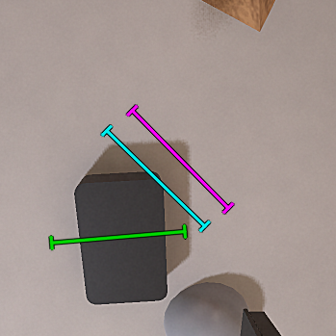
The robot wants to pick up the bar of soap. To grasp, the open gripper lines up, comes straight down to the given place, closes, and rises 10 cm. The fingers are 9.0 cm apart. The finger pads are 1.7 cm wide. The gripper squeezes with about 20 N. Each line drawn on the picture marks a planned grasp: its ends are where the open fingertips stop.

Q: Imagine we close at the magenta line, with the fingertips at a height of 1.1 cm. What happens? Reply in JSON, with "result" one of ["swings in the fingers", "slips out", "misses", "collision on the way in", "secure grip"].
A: {"result": "misses"}
